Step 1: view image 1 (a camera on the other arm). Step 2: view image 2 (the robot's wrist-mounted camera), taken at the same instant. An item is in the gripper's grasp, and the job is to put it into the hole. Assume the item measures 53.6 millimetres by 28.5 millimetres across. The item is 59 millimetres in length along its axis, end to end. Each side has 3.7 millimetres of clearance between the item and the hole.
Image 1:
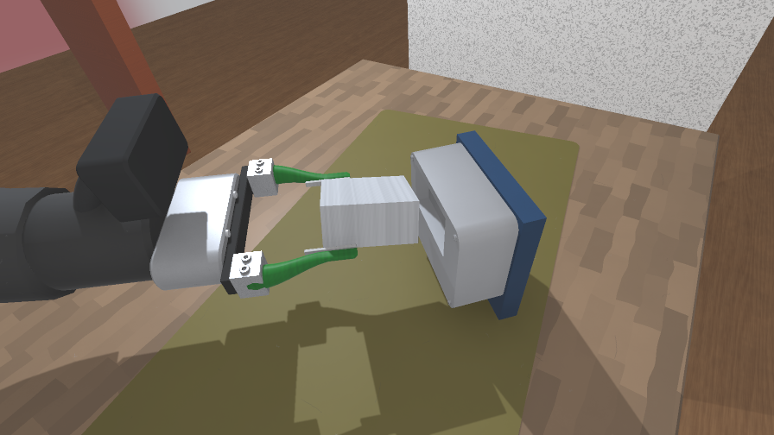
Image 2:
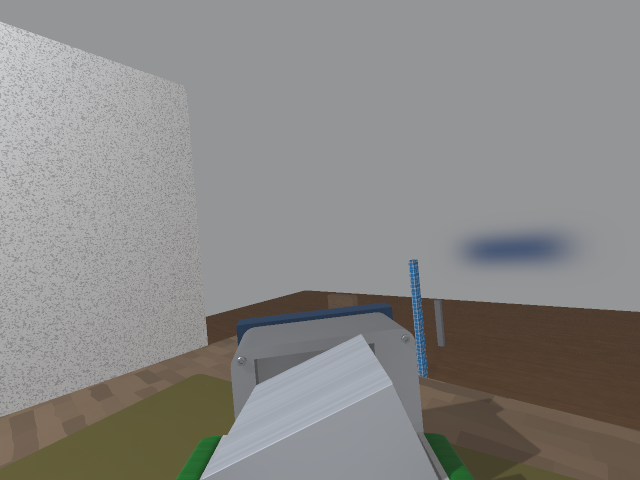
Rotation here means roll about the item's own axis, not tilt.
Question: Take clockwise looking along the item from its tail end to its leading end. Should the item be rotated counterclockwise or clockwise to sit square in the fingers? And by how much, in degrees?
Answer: 25° clockwise

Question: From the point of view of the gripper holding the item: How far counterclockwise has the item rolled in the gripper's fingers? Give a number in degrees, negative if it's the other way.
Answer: 25
